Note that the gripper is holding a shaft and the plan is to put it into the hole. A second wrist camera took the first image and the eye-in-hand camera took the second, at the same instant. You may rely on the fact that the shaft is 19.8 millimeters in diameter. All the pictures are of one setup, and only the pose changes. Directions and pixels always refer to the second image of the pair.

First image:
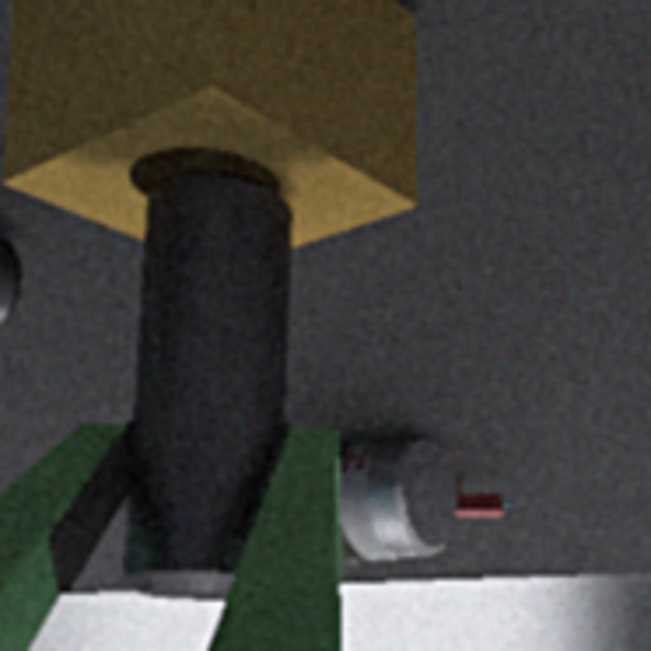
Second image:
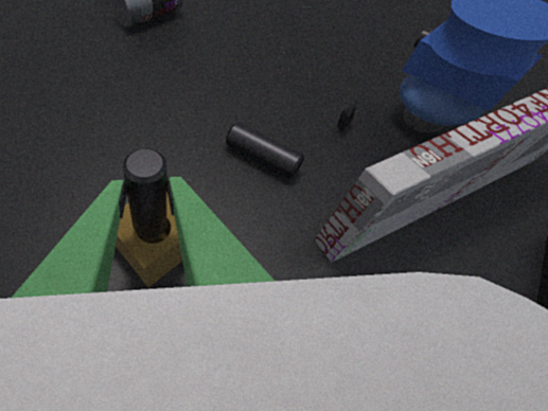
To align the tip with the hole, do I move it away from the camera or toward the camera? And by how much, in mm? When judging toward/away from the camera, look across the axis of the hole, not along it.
toward, 2 mm

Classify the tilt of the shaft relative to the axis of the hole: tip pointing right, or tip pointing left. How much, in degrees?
left, 2 deg

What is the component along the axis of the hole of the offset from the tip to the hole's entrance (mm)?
1 mm

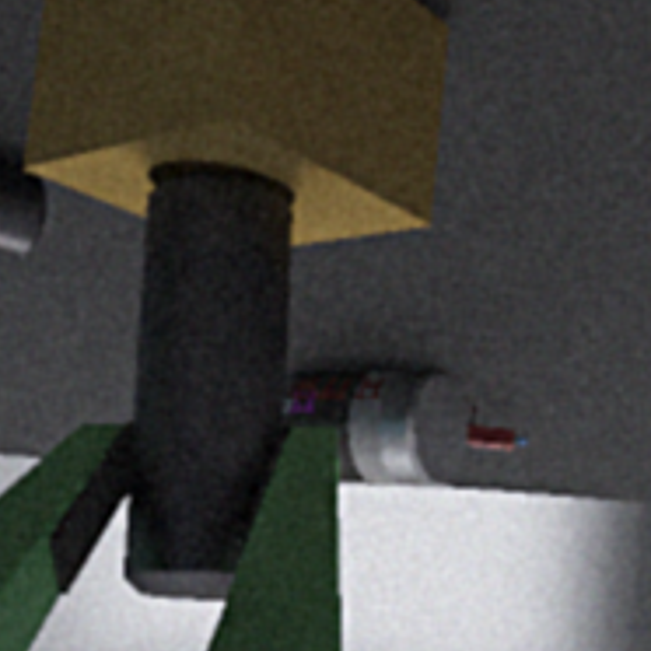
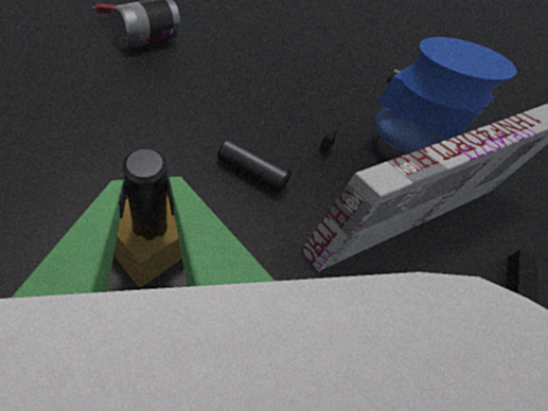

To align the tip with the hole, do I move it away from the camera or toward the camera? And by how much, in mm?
0 mm

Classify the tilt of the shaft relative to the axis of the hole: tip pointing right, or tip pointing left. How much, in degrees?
right, 4 deg

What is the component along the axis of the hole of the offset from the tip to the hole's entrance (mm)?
1 mm

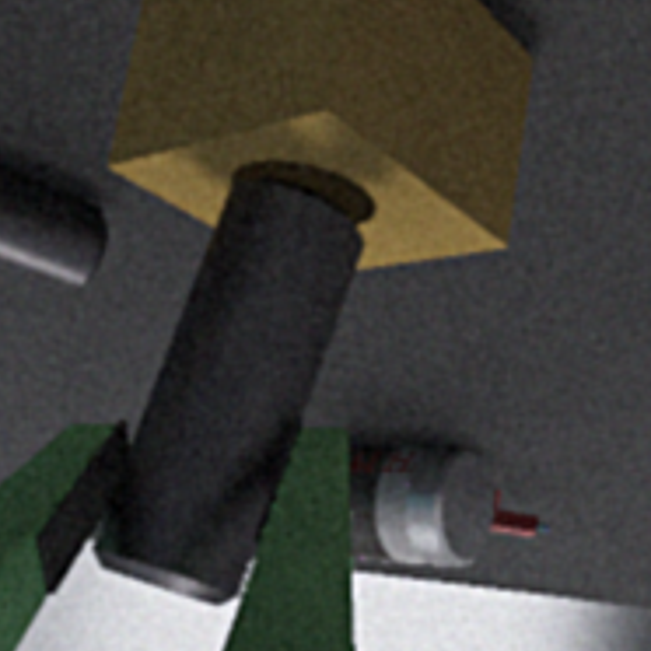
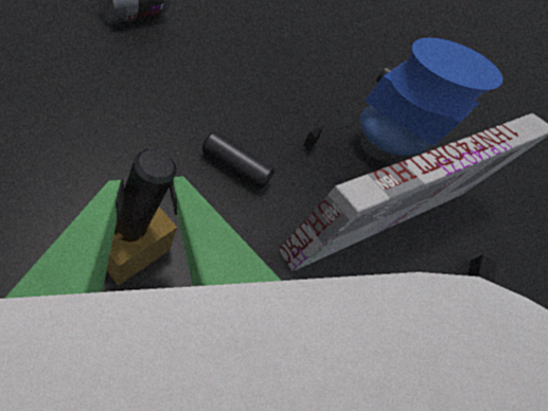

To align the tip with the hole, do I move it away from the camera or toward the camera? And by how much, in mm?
0 mm

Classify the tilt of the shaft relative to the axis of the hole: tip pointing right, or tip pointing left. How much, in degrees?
left, 10 deg

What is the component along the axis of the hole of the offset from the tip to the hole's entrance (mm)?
2 mm
